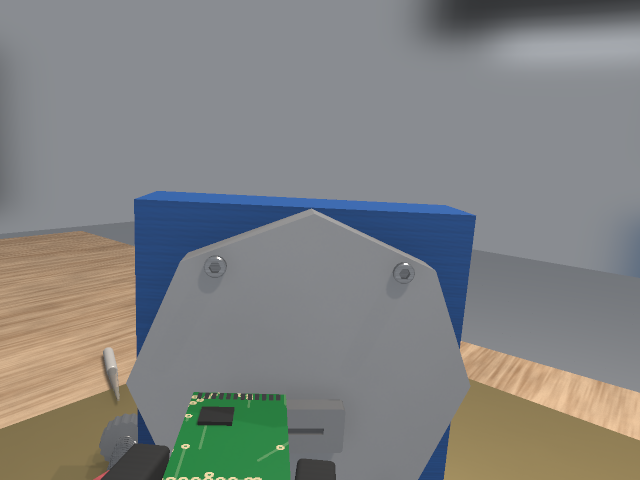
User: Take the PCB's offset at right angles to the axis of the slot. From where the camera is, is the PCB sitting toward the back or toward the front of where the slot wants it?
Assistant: front

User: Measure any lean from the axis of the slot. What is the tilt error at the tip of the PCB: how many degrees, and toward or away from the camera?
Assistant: 3° away from the camera

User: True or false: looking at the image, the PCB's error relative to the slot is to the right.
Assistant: False

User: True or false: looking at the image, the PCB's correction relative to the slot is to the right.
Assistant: True

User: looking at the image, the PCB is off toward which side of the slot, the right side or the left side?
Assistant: the left side
